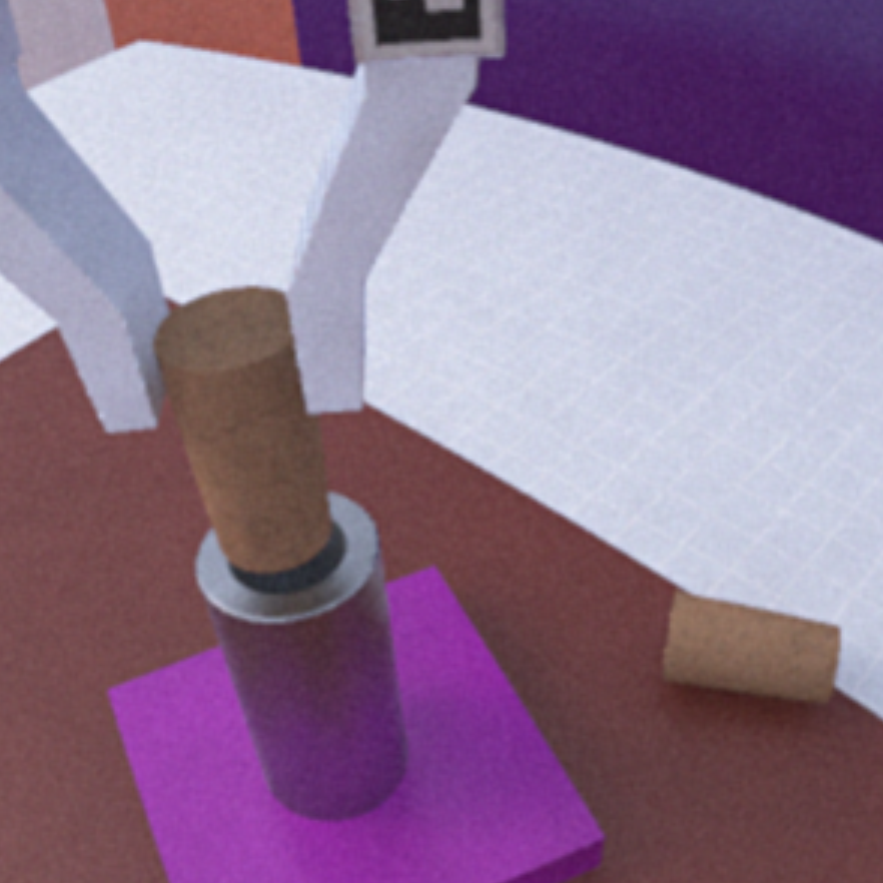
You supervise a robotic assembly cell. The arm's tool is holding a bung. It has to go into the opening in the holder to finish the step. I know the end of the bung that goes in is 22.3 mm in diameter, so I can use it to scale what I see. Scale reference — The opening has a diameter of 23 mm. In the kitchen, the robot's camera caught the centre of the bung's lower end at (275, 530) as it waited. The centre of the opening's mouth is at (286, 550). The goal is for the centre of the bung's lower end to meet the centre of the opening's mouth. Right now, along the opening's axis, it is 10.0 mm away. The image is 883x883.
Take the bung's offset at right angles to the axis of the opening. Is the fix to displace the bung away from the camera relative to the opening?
Yes
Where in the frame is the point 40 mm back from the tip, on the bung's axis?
(232, 346)
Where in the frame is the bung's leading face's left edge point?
(219, 544)
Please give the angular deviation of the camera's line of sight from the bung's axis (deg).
47°
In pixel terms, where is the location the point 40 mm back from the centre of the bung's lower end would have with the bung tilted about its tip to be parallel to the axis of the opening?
(232, 346)
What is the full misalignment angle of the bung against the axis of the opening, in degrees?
0°
